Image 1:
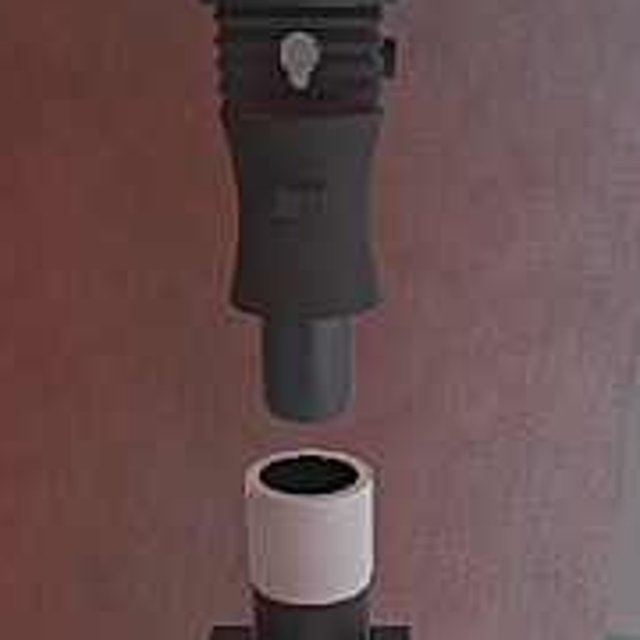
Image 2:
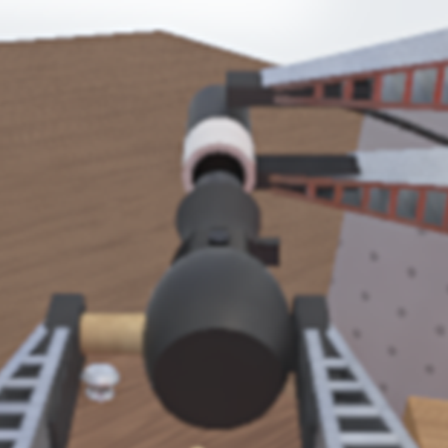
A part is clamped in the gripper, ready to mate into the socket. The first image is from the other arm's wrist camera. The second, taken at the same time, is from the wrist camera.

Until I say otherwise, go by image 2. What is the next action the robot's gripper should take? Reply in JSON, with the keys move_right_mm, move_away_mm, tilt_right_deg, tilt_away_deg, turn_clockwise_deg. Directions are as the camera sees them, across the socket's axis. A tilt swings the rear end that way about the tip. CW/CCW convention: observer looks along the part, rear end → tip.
{"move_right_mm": 0.0, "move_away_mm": 0.0, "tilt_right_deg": 0, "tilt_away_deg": 0, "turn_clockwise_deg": 0}
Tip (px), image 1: [307, 408]
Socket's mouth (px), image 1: [308, 474]
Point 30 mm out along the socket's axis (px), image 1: [303, 226]
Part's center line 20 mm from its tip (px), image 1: [304, 238]
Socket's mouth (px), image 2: [218, 176]
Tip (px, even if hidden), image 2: [218, 193]
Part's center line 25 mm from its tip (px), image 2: [218, 249]
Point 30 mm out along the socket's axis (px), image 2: [218, 240]
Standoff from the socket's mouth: 8.7 mm
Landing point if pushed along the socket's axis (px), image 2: [218, 176]
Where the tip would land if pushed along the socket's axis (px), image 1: [308, 474]
